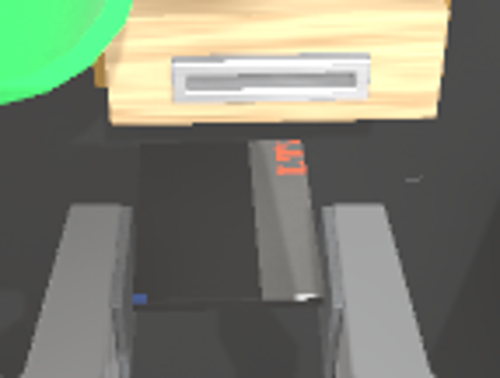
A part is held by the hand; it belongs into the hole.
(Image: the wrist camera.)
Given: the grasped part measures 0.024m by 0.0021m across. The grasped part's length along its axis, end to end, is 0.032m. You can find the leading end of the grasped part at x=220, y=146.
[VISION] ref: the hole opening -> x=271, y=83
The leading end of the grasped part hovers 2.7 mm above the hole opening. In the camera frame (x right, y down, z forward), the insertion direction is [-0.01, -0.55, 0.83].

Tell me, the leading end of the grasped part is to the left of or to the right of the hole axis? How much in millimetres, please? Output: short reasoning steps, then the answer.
Leading end at x=220, y=146, hole at x=271, y=83
Gap along the axis ≈ 2.7 mm
Pushed straight in, it lands at x=220, y=135
Its miss has a component of 53.1 px to the left
Scale that way ≈ 6.71 px/mm
Offset = 53.1 / 6.71 = 7.9 mm
Answer: 7.9 mm left
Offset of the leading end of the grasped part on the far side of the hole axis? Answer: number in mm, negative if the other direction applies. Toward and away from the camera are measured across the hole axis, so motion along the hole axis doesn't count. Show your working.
Leading end at x=220, y=146, hole at x=271, y=83
Gap along the axis ≈ 2.7 mm
Pushed straight in, it lands at x=220, y=135
Its miss has a component of 49.8 px further from the camera
Scale that way ≈ 5.39 px/mm
Offset = 49.8 / 5.39 = 9.2 mm
Answer: 9.2
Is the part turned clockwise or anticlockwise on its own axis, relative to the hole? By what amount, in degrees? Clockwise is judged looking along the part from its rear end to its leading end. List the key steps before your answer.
Across its leading end, its midline runs from x=140, y=148 to x=300, y=144
Matched to the hole, that would run from x=140, y=149 to x=300, y=143
So it's rolled about 1° clockwise
Answer: 1° clockwise
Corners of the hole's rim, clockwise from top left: x=187, y=77, x=355, y=74, x=354, y=89, x=187, y=92
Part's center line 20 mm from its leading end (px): x=225, y=239
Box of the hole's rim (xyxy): [187, 74, 355, 92]
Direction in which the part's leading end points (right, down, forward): [-0.04, -0.55, 0.83]
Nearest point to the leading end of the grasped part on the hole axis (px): x=272, y=94
